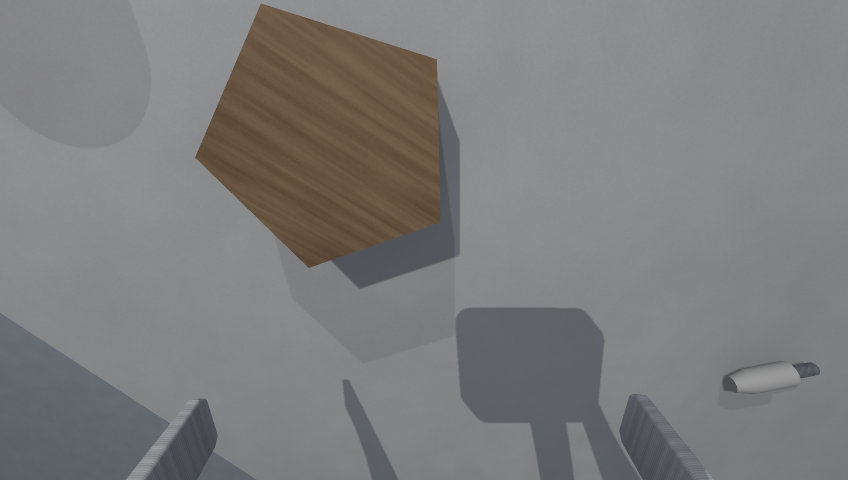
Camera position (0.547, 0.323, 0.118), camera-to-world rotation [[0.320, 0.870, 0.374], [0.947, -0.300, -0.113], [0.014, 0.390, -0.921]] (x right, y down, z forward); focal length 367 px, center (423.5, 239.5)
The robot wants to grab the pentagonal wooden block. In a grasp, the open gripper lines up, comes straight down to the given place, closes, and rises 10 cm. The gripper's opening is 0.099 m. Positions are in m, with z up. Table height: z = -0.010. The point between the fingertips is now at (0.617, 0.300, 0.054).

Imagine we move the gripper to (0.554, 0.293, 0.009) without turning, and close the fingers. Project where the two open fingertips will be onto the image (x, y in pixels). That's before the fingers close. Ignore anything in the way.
(153, 145) and (496, 145)

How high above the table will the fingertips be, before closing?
0.019 m

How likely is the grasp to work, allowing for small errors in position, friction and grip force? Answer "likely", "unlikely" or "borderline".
likely

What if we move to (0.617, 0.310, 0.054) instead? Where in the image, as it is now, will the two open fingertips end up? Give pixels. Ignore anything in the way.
(250, 407) and (666, 403)

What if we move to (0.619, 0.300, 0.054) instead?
(217, 424) and (625, 419)

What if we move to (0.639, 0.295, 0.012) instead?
(293, 366) and (560, 364)

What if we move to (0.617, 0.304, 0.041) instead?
(251, 375) and (617, 372)

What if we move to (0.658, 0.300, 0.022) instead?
(319, 422) and (592, 419)

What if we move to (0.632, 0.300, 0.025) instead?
(282, 375) and (584, 372)
